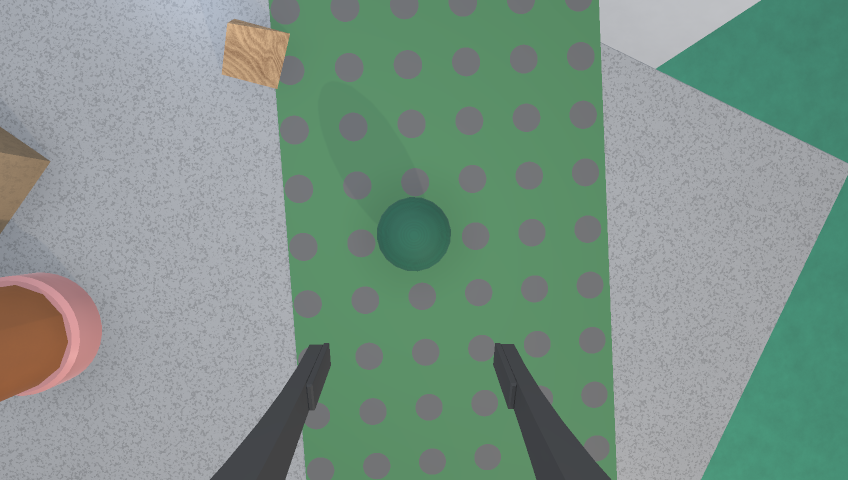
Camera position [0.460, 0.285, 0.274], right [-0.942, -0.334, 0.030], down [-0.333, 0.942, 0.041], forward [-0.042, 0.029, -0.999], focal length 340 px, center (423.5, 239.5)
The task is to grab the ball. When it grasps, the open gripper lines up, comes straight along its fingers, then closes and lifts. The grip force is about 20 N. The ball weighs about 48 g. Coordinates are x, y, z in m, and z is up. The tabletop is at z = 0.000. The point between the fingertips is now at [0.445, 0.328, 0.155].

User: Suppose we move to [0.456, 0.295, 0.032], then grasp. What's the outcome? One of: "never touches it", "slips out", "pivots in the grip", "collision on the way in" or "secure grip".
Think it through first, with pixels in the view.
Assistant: Open fingertips: [373, 240] and [455, 241]
Their height above the table: 0.032 m
Way in: clear.
The fingers overlap it by 0.020 m from their tips.
Width at the pads: 0.050 m
Once gripped, the pads press on it about 10° from head-on.
Weight: about 48 g
Center of mass: [414, 234]
The pads can hold that.
Answer: secure grip

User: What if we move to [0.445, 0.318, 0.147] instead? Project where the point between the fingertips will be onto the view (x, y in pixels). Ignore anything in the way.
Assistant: [421, 320]

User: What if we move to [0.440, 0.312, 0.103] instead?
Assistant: [434, 289]
